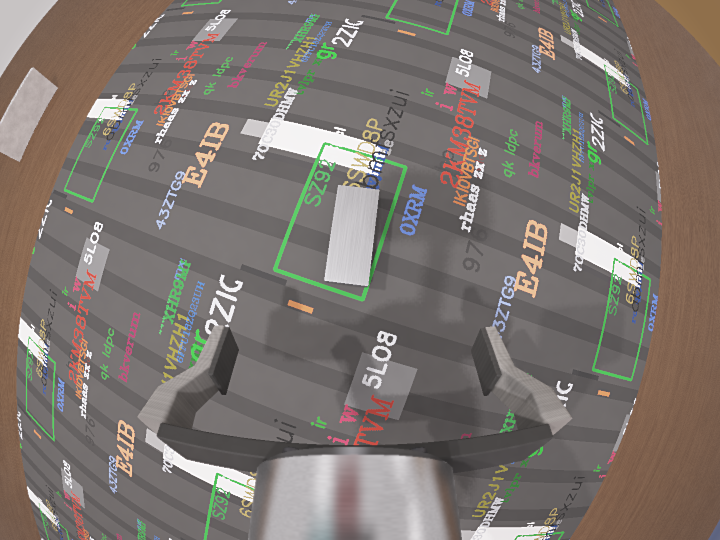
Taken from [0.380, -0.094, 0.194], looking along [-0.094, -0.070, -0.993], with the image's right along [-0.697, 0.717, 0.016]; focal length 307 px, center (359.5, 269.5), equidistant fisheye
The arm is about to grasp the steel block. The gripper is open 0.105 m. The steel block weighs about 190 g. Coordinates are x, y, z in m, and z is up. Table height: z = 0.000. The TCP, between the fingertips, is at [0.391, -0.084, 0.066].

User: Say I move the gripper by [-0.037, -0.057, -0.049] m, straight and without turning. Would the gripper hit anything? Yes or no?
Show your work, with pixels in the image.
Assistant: Path of the gripper's tip: [354, 342] to [329, 220]
Height above the table: 0.066 m to 0.017 m
Nothing is in the way.
Answer: No
